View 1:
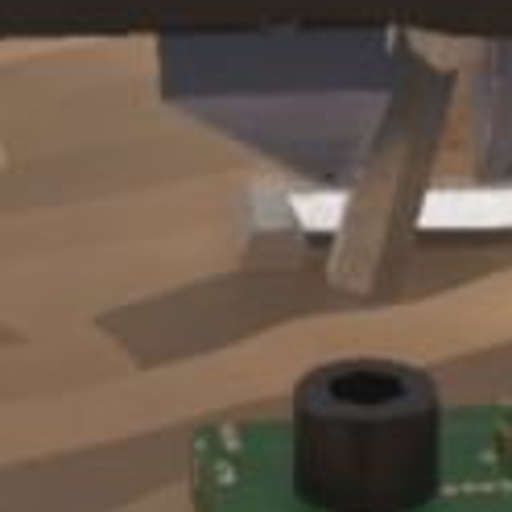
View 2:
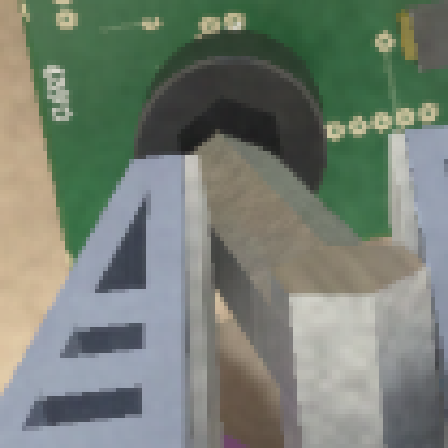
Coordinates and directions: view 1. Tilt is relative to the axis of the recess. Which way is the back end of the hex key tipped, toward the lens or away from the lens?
Away from the lens
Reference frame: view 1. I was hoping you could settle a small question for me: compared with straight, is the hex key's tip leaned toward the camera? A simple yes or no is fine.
Yes
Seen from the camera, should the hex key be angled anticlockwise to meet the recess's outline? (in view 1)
Yes
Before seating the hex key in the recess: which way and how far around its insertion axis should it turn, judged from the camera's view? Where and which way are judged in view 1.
counterclockwise 5°
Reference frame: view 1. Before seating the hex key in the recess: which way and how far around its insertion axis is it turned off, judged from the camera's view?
clockwise 5°
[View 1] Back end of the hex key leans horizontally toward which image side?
Right
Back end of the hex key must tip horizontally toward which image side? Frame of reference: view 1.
Left
